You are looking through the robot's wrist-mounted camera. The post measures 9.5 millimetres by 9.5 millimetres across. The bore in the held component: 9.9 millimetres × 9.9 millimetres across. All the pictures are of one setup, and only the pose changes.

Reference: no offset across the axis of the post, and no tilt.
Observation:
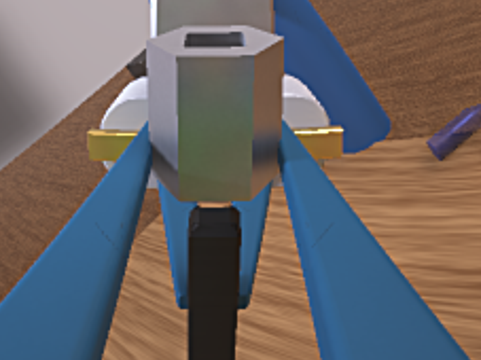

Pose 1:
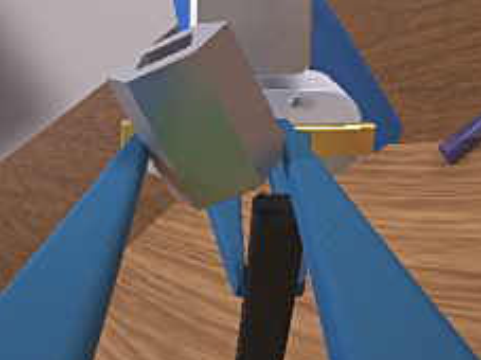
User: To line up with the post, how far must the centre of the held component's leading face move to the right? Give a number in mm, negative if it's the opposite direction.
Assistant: 9.4

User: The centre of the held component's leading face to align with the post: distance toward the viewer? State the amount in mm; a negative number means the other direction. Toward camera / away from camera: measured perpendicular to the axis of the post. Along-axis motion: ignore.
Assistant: -2.5

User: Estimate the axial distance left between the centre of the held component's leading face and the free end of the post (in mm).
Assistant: 7.1 mm

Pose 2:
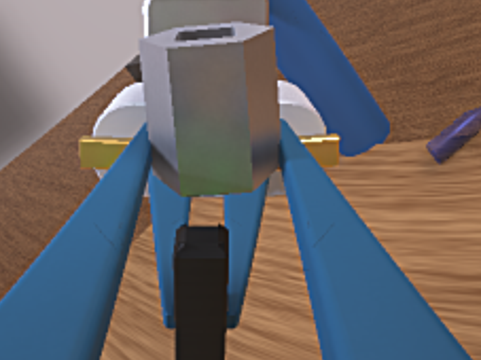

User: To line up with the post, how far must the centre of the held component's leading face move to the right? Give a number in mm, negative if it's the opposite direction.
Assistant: -2.6

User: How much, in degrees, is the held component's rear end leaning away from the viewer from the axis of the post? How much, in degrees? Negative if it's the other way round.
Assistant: 4

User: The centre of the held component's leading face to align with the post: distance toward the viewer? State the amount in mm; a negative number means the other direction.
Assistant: 4.6

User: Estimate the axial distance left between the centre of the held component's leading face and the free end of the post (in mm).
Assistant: 10.5 mm

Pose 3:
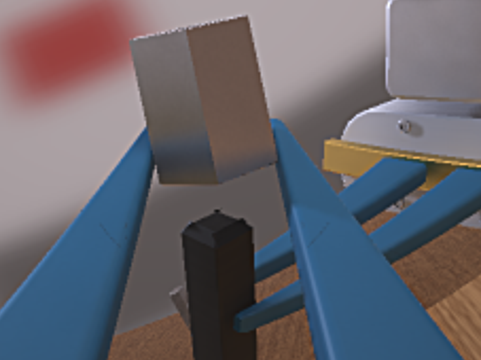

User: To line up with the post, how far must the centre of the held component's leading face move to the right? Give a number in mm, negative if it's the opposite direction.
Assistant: -1.2

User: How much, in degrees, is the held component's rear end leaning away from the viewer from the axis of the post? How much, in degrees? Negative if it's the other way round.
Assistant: 8

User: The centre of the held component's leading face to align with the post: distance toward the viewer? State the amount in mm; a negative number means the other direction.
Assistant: 0.7

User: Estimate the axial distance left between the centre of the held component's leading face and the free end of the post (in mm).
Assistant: 10.9 mm

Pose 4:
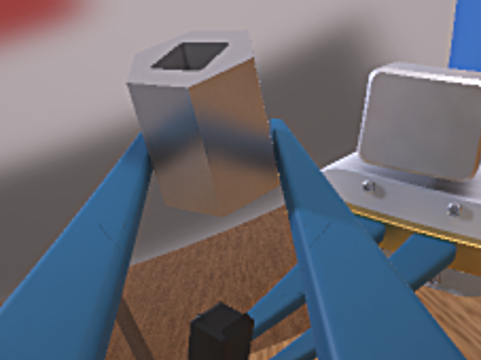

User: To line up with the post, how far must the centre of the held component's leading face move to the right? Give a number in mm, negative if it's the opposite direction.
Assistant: 2.5

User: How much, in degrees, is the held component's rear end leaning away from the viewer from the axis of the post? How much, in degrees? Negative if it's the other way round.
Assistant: -9

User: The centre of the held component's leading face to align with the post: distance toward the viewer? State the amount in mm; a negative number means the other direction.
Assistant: 1.9

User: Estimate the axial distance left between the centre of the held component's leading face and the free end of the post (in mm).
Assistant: 31.8 mm

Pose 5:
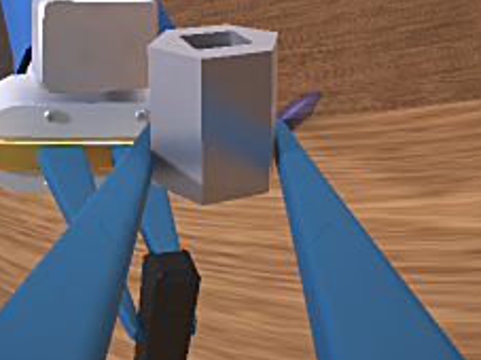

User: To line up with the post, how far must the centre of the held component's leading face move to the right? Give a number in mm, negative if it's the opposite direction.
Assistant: -5.8

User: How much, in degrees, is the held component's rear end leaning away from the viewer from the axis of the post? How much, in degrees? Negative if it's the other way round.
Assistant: 3

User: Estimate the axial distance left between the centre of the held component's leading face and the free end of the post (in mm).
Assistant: 21.5 mm

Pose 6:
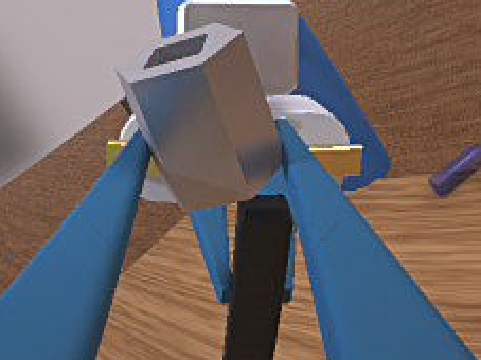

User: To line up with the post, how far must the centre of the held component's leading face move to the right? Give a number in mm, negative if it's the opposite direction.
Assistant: 7.5

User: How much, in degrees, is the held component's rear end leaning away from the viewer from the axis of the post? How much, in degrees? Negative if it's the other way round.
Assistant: -9

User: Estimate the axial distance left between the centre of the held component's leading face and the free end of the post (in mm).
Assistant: 5.5 mm

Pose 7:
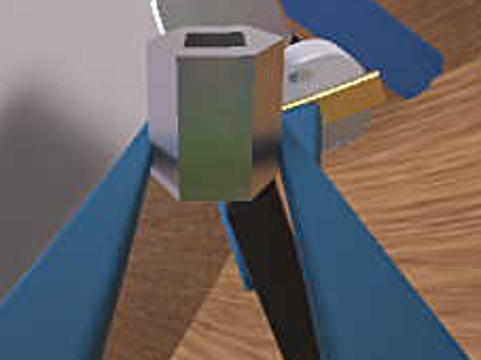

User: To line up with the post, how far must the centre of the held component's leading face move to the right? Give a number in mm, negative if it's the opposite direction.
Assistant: 4.6

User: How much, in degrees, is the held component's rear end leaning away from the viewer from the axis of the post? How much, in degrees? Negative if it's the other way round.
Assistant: -3

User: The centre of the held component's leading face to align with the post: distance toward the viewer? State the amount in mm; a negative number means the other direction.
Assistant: 0.8

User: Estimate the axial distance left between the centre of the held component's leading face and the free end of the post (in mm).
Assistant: 4.2 mm
